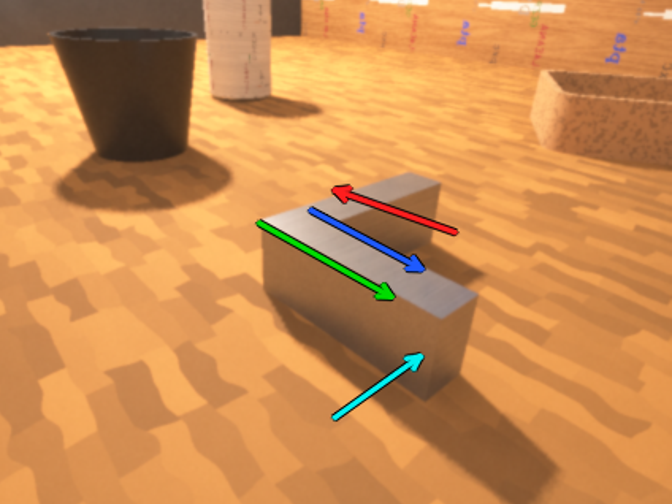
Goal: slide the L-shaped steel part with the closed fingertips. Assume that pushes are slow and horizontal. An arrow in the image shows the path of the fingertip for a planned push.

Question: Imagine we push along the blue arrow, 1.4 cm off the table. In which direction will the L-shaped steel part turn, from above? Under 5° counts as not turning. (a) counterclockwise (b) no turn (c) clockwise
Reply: c
